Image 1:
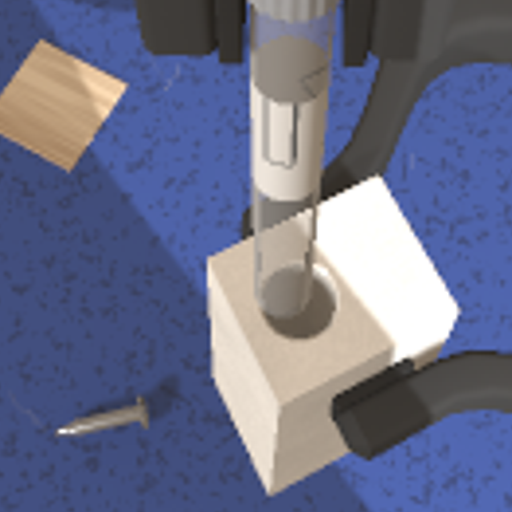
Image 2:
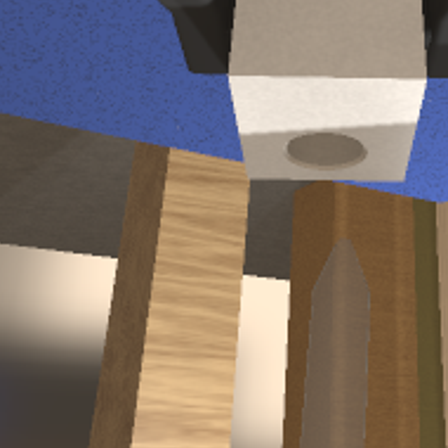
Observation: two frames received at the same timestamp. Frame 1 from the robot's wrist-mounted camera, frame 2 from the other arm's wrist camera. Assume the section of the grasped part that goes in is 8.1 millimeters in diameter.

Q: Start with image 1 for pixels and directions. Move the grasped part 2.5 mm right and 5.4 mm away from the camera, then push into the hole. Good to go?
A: No. Swing the grasped part's back end 2.9° towards the camera, pivoting on its tip. Then make that move, and slide it straight in.
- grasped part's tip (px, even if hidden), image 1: (281, 308)
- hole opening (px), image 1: (299, 299)
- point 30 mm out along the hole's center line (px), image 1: (308, 228)
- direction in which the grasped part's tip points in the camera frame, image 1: [-0.01, 0.59, 0.81]
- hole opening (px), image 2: (325, 152)
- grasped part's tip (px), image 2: (344, 240)
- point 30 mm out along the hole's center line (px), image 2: (320, 368)
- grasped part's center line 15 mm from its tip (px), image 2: (338, 349)
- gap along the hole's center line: 11.7 mm
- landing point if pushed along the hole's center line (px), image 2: (344, 167)
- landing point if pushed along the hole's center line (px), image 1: (279, 332)

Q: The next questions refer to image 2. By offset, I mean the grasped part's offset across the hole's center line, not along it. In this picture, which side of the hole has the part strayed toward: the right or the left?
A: It has strayed toward the right.

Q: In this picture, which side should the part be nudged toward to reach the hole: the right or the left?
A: It should be nudged toward the left.
